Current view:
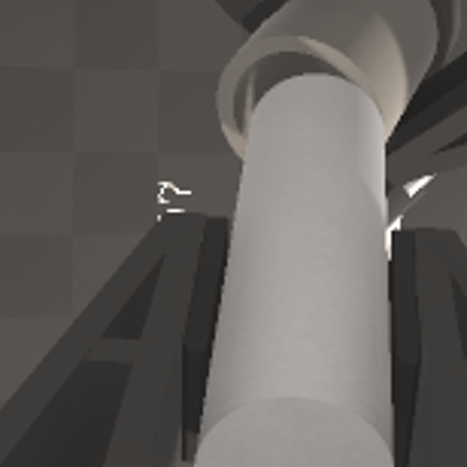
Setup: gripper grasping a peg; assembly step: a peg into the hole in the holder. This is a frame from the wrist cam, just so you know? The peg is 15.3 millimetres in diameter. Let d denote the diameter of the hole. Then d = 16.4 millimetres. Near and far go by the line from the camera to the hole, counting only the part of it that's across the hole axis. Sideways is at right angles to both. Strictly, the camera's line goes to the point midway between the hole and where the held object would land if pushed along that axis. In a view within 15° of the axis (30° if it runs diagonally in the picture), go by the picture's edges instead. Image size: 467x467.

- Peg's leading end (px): (316, 134)
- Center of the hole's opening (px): (299, 116)
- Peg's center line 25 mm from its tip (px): (308, 256)
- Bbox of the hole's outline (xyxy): [232, 51, 367, 178]
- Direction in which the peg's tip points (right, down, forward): [-0.01, -0.50, 0.87]
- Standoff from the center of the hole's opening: 2.3 mm

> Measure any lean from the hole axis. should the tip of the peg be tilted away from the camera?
no

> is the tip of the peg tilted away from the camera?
yes

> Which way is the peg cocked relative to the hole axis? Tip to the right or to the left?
Left

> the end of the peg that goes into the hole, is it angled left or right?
left
